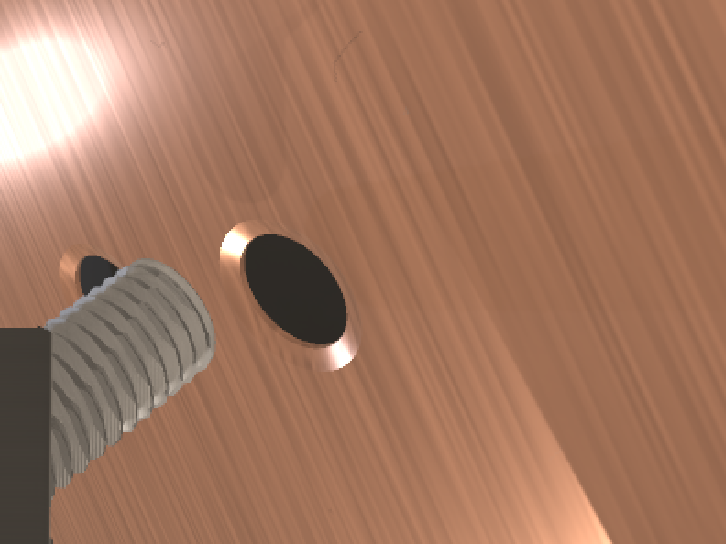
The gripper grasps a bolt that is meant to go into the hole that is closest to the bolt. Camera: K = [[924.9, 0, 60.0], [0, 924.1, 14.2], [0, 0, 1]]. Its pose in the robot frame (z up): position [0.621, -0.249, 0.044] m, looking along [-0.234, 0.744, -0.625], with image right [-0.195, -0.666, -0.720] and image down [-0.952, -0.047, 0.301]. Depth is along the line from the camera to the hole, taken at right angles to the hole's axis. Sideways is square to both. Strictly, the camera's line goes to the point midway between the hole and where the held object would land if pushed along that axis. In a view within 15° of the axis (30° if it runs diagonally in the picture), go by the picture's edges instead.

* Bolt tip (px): (171, 310)
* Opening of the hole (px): (286, 295)
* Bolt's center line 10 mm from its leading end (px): (96, 368)
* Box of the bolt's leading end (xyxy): [128, 256, 217, 364]
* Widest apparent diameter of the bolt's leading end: 125 px
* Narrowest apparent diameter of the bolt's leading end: 64 px
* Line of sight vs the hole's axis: 49 degrees
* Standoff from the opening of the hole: 0.0103 m
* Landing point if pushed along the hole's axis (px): (235, 261)
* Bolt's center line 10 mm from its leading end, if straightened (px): (99, 366)
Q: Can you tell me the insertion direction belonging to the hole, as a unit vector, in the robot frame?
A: [0.00, 0.00, -1.00]
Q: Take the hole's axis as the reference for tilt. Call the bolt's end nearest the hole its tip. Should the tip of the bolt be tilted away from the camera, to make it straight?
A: Yes
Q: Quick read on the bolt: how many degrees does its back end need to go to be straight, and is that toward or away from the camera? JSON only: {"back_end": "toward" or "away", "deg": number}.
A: {"back_end": "toward", "deg": 3}
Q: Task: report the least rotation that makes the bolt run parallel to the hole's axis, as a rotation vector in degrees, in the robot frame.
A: [3, 2, 0]
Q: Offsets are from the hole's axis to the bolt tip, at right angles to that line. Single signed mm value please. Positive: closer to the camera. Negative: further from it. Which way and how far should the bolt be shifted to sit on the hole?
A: 2.8
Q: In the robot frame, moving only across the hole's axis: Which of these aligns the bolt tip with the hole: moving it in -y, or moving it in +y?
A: -y
